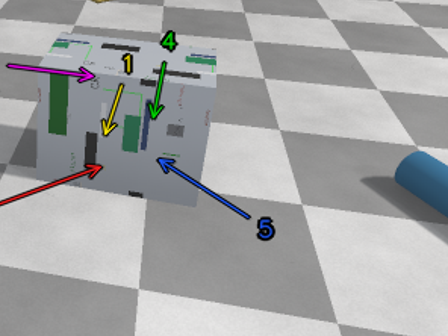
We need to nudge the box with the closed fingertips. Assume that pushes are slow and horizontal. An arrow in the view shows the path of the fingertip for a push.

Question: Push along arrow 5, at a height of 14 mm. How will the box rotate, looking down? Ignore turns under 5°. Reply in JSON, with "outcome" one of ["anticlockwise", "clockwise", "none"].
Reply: {"outcome": "anticlockwise"}
